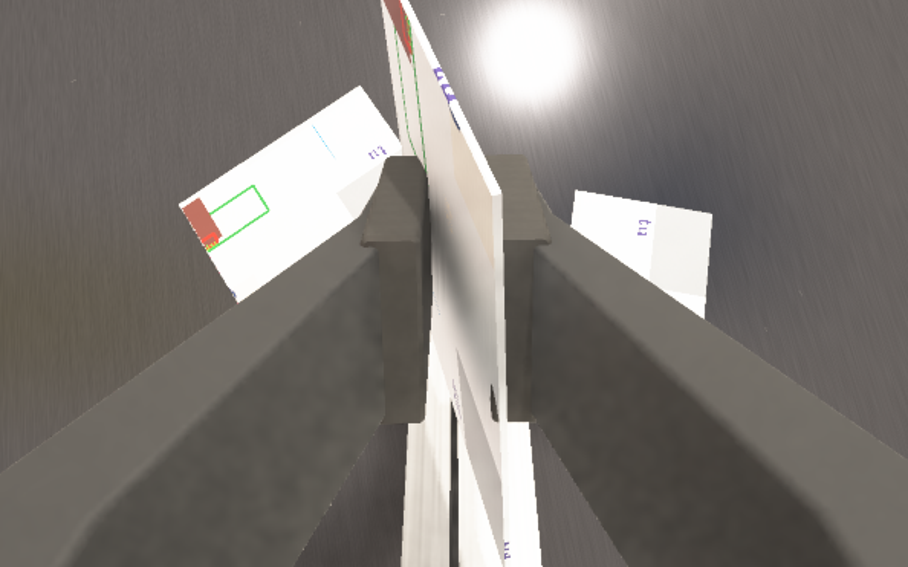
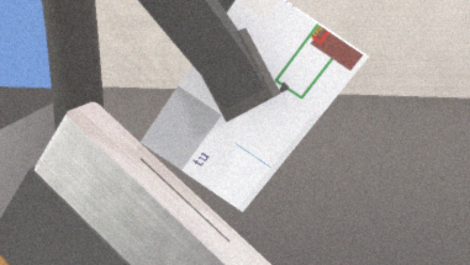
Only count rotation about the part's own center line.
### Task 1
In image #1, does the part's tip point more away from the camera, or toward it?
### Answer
Away
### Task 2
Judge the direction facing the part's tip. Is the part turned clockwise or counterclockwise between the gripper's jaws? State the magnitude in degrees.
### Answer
Clockwise, 16°
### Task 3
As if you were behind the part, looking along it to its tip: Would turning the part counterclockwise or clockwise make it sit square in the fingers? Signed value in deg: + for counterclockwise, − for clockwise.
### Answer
-16
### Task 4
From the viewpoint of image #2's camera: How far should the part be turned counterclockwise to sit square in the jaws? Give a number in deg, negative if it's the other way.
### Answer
-16
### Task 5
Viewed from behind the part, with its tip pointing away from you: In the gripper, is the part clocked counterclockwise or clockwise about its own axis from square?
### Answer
Counterclockwise
